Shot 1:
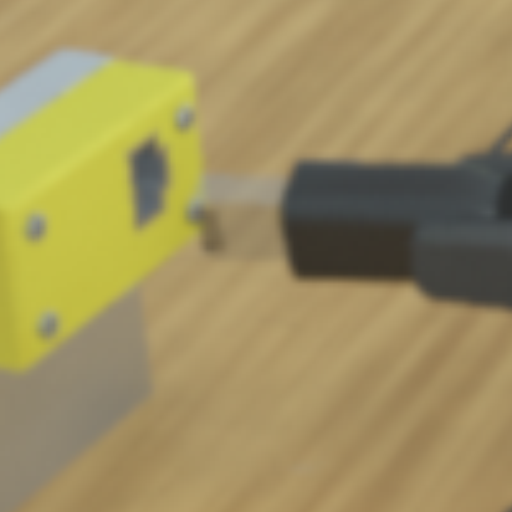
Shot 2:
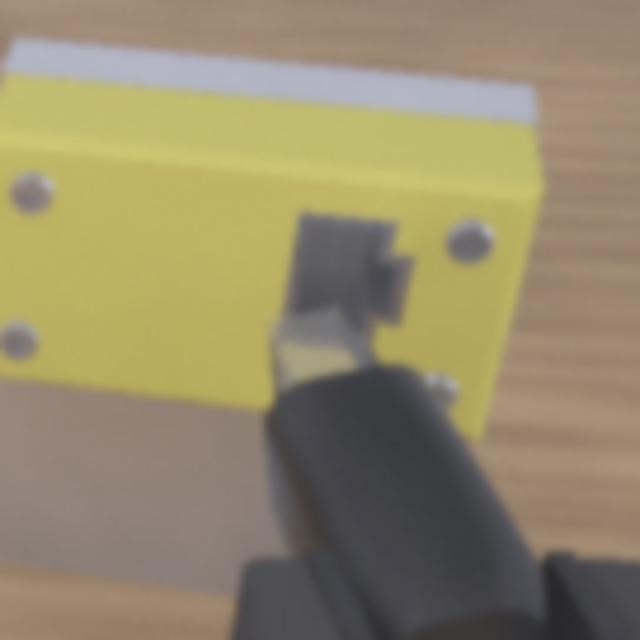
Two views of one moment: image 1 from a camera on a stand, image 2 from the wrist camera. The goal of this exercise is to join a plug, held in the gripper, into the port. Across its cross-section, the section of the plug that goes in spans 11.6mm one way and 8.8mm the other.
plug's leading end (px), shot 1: (202, 217)
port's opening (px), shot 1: (146, 181)
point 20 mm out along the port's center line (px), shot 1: (254, 199)
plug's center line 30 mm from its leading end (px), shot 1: (388, 222)
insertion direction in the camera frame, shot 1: [-0.87, -0.10, 0.48]
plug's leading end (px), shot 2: (306, 366)
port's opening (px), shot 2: (335, 283)
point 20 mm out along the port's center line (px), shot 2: (333, 381)
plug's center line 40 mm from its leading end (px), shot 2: (436, 620)
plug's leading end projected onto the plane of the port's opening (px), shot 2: (309, 312)
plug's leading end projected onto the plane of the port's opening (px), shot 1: (142, 206)

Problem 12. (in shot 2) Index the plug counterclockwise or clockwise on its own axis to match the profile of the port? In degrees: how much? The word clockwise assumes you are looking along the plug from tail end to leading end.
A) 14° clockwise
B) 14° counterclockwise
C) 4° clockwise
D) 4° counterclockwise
A

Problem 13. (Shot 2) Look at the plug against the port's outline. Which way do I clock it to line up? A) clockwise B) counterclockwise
A

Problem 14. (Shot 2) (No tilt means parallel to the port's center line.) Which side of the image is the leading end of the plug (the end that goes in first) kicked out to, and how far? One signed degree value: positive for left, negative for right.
15°

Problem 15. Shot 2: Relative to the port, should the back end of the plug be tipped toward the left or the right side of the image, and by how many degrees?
Toward the left side, 15 degrees

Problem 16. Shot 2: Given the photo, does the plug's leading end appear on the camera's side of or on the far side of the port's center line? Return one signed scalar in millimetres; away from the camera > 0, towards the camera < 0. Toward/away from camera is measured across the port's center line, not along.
3

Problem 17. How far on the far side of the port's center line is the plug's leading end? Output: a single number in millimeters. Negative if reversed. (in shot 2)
3
